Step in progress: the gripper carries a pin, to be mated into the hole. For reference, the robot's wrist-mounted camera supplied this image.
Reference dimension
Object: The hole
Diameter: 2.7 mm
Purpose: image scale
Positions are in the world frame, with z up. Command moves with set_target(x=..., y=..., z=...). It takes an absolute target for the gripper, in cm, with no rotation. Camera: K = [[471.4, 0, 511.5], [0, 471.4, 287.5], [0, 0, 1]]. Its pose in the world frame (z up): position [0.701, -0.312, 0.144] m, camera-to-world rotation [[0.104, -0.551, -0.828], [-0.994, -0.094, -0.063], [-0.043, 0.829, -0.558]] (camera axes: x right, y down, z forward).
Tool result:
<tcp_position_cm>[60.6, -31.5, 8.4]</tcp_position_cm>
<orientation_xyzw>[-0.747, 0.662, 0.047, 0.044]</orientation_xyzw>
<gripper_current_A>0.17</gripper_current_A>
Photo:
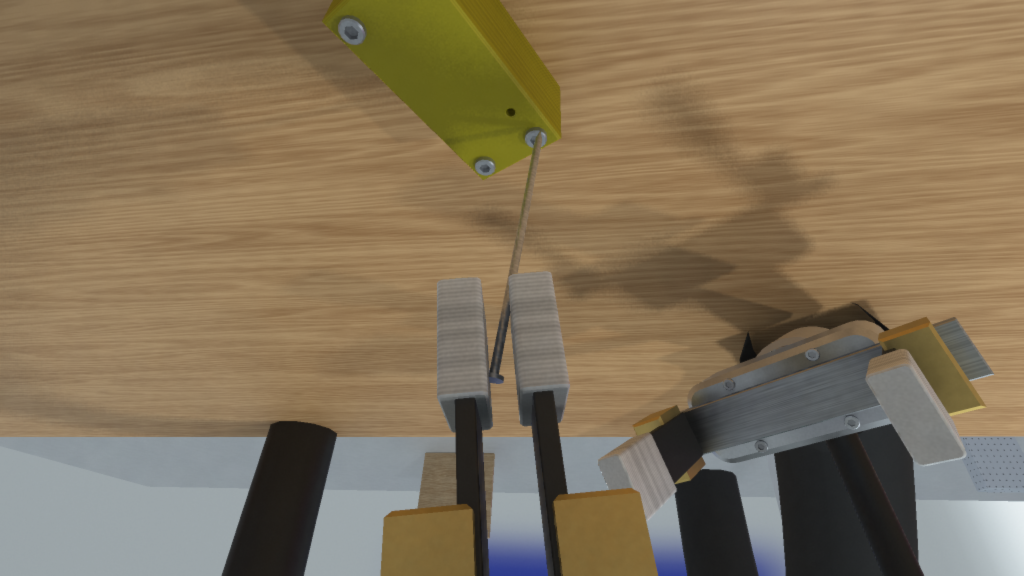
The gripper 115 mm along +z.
set_target(x=60.6, y=-31.5, z=19.9)
